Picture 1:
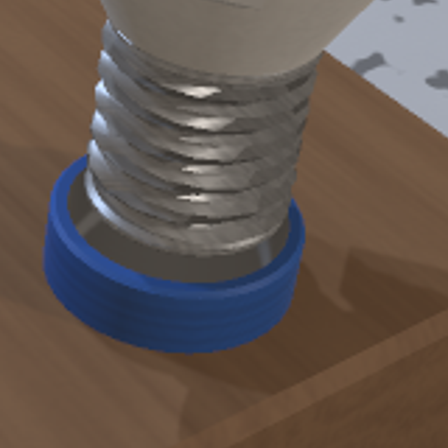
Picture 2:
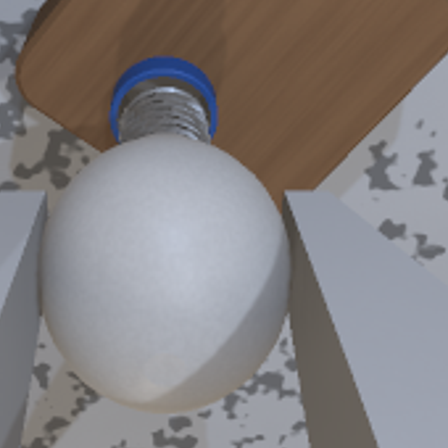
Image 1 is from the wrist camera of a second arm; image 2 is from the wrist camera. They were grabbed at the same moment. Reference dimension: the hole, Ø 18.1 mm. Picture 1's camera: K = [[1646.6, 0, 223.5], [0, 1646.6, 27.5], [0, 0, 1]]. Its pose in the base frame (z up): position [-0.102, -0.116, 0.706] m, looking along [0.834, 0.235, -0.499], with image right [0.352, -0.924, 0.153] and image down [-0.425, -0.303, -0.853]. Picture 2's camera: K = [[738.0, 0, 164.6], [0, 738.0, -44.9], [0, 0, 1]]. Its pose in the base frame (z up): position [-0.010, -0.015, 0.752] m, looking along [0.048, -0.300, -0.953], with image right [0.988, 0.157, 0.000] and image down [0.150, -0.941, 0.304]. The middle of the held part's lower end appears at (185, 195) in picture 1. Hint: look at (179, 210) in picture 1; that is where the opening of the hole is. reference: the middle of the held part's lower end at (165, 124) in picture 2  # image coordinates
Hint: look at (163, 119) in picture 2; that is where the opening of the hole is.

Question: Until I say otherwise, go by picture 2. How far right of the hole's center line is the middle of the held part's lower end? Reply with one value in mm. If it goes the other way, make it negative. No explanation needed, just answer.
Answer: 0.2

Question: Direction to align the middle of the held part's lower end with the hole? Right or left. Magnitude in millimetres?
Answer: Left, 0.2 mm

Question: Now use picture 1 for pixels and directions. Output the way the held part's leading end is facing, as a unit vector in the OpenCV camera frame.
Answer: [-0.15, 0.85, 0.50]

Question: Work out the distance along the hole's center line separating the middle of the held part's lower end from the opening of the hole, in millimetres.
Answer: 1.4 mm

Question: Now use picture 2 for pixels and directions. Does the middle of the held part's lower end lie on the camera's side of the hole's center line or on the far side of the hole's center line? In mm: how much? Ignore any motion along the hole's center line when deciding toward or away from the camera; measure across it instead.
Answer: Far side, 0.3 mm

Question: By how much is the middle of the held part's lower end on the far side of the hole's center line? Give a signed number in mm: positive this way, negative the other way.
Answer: 0.3

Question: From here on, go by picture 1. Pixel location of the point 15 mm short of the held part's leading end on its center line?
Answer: (213, 36)

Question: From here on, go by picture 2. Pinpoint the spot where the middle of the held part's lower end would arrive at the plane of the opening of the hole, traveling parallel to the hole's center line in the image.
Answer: (165, 120)

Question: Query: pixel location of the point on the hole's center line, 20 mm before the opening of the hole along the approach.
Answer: (163, 181)

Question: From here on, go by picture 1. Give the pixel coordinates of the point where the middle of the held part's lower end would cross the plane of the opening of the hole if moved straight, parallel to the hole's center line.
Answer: (183, 209)
